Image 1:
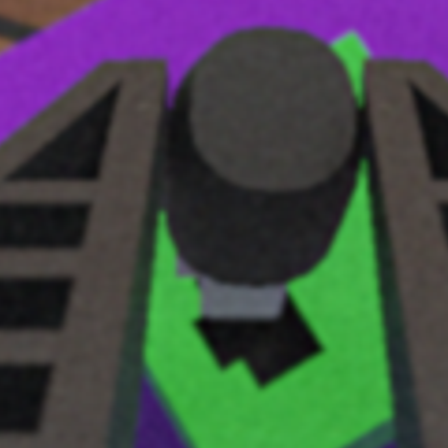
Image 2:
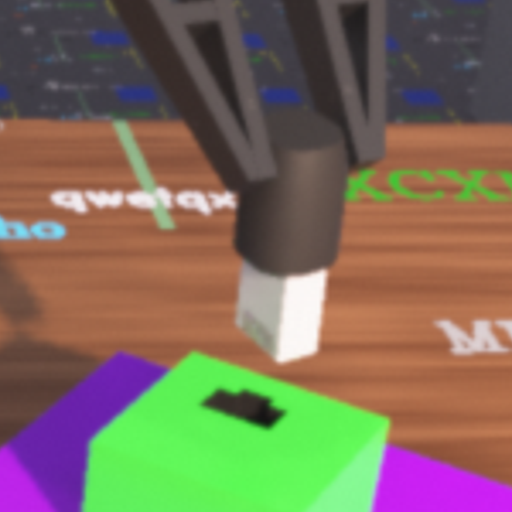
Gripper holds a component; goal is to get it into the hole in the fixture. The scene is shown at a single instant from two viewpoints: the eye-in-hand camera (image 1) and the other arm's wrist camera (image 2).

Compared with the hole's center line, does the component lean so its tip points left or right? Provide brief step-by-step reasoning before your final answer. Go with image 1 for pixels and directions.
Tip at (238, 252)
30 mm back along its center line: (267, 130)
If it were straight, that would be at (231, 143)
The difference has a component of 35.8 px right
At about 14.02 px/mm, that's 35.8 / 14.02 = 2.6 mm
Its rear end leans asin(2.6 / 30) = 5° that way, so its tip points left
Answer: left
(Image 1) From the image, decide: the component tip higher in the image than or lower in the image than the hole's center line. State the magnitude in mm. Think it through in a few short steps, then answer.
Tip at (238, 252), hole at (259, 315)
Gap along the axis ≈ 13.3 mm
Pushed straight in, it lands at (240, 288)
Its miss has a component of 26.6 px up in the image
Scale that way ≈ 10.38 px/mm
Offset = 26.6 / 10.38 = 2.6 mm
Answer: higher, 2.6 mm
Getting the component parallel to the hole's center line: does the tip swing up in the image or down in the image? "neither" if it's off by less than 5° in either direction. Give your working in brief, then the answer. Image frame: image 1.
Tip at (238, 252)
30 mm back along its center line: (267, 130)
If it were straight, that would be at (231, 143)
The difference has a component of 13.2 px up in the image
At about 13.18 px/mm, that's 13.2 / 13.18 = 1.0 mm
Its rear end leans asin(1.0 / 30) = 2° that way, so its tip points down in the image
Answer: neither
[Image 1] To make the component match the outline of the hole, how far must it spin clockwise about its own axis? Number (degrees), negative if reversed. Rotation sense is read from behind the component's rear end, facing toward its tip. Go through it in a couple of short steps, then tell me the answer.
Across its tip, its midline runs from (187, 251) to (288, 253)
Matched to the hole, that would run from (194, 276) to (281, 228)
So it's rolled about 31° clockwise
Answer: -31
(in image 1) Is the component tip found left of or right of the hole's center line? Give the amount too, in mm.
left, 1.7 mm
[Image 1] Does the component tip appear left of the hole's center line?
yes
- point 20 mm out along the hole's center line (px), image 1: (257, 261)
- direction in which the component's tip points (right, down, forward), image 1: [-0.08, 0.40, 0.91]
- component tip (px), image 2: (274, 339)
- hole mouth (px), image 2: (243, 408)
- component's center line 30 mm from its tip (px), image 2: (295, 160)
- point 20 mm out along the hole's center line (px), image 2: (262, 294)
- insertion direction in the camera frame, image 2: [-0.07, 0.82, 0.57]
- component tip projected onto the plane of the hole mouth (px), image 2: (262, 414)
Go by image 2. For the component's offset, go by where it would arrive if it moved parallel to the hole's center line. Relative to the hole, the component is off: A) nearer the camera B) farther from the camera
A
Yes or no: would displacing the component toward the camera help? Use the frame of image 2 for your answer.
No
